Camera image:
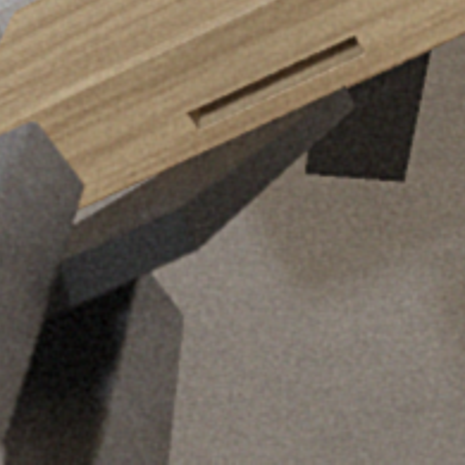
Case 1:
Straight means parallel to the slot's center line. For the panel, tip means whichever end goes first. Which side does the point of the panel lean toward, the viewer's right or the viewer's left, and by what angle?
The viewer's right, 13°
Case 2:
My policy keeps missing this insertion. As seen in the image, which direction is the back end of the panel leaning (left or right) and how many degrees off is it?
Left, 13 degrees
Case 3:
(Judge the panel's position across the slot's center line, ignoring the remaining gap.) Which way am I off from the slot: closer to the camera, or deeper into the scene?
Deeper into the scene.
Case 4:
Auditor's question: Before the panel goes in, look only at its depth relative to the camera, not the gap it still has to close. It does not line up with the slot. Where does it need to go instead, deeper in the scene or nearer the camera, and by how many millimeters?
Nearer the camera, 2.4 mm
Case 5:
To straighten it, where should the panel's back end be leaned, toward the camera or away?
It should be leaned away from the camera.
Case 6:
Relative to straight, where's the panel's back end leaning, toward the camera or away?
It's leaning toward the camera.
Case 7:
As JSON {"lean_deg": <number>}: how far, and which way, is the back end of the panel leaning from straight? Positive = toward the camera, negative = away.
{"lean_deg": 27}
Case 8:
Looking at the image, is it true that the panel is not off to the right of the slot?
Yes
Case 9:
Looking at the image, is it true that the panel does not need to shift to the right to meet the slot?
No
